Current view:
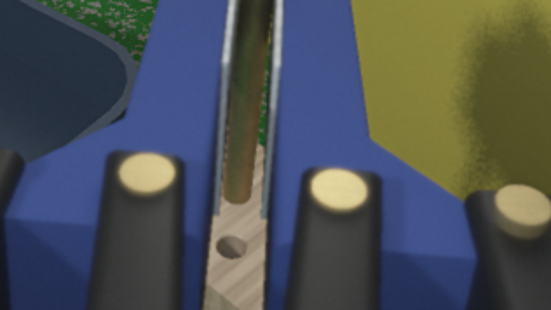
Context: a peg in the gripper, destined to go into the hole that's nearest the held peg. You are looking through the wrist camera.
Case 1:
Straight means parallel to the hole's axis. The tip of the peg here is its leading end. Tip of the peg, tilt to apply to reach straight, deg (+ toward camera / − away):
3°
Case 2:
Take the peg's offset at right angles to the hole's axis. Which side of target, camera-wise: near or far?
Far.
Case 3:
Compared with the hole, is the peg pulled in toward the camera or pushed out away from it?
Pushed out
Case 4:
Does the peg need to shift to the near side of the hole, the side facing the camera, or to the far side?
near
